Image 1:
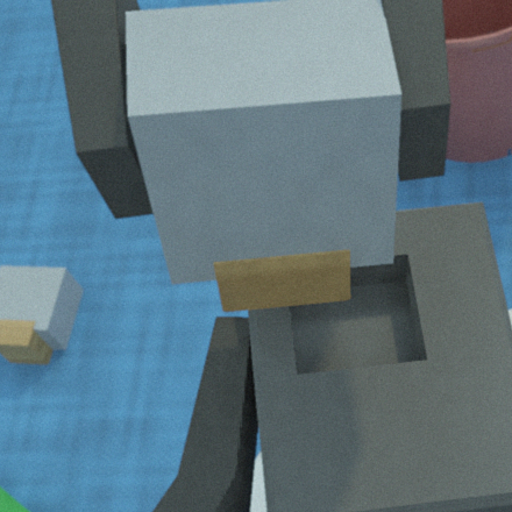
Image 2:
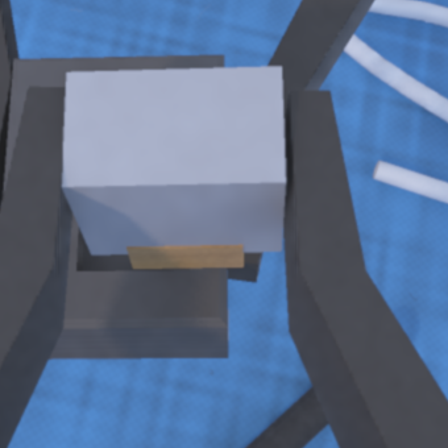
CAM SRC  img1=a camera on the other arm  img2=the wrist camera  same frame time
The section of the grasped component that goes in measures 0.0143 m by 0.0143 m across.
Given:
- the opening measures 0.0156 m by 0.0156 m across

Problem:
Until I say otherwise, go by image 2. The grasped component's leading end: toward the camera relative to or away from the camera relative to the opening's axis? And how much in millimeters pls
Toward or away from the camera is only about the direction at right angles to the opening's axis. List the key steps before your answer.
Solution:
Image 2: tip at [188, 217], opening at [134, 218]
Image 1: tip at [281, 259], opening at [354, 312]
Let g be the gap along the axis, d the offset away from image 2's camera, and s the offset to the right in image 2
s ≈ 7.3 mm
In image 2 it looks -1.5 mm out along the axis: 0.4 g + 0.92 d - 0.05 s = -1.5
In image 1 it looks 6.2 mm out along the axis: 0.55 g - 0.81 d - 0.22 s = 6.2
Solving: g = 7.5 mm, d = -4.5 mm
Final answer: 4.5 mm toward
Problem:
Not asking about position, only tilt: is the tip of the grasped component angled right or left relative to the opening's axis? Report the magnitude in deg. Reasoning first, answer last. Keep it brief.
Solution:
Tip at [188, 217]
20 mm back along its center line: [178, 158]
If it were straight, that would be at [181, 150]
The difference has a component of 4.1 px left
At about 8.63 px/mm, that's 4.1 / 8.63 = 0.5 mm
Its tail end leans asin(0.5 / 20) = 1° that way, so its tip points right
Final answer: 1 deg right
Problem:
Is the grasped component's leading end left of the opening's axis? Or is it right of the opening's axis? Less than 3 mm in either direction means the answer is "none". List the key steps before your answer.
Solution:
Tip at [188, 217], opening at [134, 218]
Gap along the axis ≈ 7.7 mm
Pushed straight in, it lands at [191, 239]
Its miss has a component of 52.7 px right
Scale that way ≈ 7.19 px/mm
Offset = 52.7 / 7.19 = 7.3 mm
Final answer: Right
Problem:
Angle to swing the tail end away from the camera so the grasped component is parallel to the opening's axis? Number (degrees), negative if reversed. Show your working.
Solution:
If it were straight, the grasped component would be seen about 23° from end-on
It's seen about 20° from end-on
Its tail end leans 23 - 20 = 3° toward the camera, so its tip points away from the camera
Final answer: 3
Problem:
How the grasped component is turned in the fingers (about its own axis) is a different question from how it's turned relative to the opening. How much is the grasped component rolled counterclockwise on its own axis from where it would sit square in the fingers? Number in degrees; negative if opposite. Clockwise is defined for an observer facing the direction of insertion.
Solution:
1
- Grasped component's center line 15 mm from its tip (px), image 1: [271, 165]
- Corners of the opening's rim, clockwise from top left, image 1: [284, 266], [408, 253], [427, 359], [296, 374]
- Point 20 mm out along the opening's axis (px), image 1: [352, 206]
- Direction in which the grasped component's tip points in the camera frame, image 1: [-0.03, 0.50, 0.87]
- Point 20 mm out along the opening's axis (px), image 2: [120, 155]
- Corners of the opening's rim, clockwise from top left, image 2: [81, 169], [190, 167], [189, 270], [76, 271]
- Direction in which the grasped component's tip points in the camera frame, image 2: [0.07, 0.36, 0.93]
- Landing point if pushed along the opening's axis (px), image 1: [286, 296]
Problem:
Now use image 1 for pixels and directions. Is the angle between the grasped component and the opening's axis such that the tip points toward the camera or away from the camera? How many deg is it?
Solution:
3 deg toward
